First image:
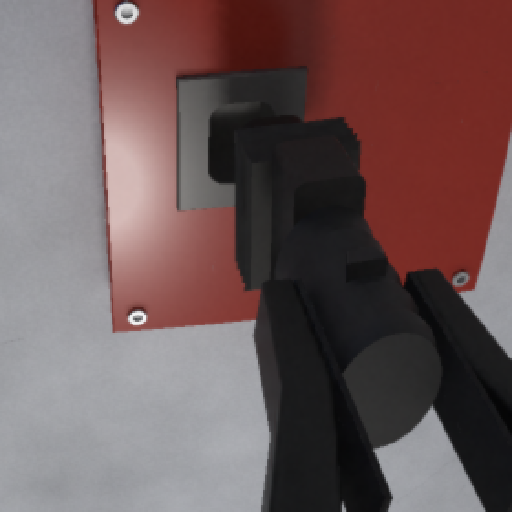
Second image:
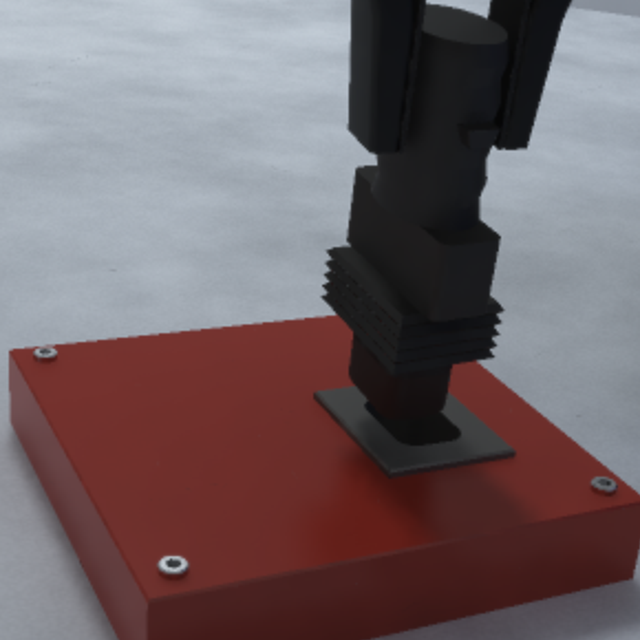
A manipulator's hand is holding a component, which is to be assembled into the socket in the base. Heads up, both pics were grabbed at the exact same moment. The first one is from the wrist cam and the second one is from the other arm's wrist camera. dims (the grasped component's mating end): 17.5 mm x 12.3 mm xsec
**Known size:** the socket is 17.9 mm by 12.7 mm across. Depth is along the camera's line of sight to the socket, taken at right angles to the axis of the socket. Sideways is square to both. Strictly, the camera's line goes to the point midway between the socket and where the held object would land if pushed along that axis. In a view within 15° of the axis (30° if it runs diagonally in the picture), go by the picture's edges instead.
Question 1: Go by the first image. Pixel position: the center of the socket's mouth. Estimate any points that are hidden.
[241, 144]
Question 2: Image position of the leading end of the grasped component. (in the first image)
[271, 157]
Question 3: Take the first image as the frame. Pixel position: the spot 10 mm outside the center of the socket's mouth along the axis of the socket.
[251, 173]
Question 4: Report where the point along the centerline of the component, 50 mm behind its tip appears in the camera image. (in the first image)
[354, 326]
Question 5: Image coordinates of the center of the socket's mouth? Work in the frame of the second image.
[412, 419]
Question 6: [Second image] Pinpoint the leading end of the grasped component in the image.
[395, 392]
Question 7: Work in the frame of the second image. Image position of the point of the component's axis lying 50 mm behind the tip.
[438, 114]
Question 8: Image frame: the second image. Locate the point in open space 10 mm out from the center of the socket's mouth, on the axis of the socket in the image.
[418, 367]
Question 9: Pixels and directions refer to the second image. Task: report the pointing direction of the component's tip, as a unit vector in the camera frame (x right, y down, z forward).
[-0.12, 0.86, 0.50]
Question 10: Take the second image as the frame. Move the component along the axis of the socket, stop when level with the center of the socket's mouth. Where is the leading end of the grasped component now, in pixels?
[391, 424]
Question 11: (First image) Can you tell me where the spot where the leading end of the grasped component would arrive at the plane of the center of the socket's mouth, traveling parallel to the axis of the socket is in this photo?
[264, 139]
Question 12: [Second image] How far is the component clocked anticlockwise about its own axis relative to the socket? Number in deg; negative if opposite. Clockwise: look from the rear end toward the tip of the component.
+1
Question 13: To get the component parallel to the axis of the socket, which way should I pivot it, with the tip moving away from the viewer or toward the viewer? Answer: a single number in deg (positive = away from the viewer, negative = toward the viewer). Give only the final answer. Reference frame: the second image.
-5
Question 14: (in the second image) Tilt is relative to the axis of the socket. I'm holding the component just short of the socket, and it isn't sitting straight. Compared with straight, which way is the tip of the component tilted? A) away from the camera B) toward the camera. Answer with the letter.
A
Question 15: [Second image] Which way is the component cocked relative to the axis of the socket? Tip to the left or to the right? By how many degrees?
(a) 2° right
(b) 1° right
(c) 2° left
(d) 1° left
c
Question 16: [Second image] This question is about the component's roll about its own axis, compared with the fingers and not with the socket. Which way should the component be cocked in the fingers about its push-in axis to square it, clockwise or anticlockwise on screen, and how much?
clockwise, 6°
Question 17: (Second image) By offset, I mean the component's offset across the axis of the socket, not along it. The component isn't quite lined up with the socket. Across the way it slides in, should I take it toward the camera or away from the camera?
away
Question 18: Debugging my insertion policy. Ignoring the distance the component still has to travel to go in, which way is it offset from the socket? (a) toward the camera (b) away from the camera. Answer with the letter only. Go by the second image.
a
